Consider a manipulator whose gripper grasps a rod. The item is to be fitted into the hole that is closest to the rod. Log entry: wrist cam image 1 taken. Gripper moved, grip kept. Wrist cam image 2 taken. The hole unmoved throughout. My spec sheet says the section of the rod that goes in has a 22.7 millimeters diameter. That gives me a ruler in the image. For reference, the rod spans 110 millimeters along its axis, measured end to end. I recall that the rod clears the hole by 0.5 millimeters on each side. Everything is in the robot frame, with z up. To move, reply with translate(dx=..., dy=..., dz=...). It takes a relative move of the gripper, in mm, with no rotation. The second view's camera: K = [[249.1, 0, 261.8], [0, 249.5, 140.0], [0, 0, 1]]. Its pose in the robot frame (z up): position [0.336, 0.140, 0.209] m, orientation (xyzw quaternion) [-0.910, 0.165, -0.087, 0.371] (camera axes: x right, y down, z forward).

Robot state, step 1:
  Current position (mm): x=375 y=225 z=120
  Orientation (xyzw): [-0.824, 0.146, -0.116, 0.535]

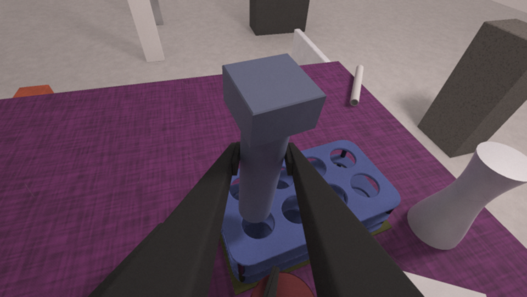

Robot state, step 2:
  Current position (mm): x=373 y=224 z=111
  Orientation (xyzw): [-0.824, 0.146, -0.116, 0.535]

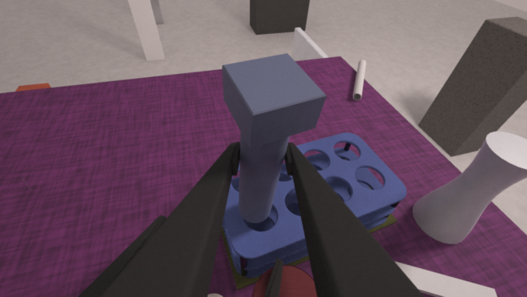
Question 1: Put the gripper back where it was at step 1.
translate(dx=2, dy=1, dz=9)
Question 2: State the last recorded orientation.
[-0.824, 0.146, -0.116, 0.535]
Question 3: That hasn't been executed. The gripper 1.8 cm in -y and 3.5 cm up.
translate(dx=0, dy=-18, dz=35)
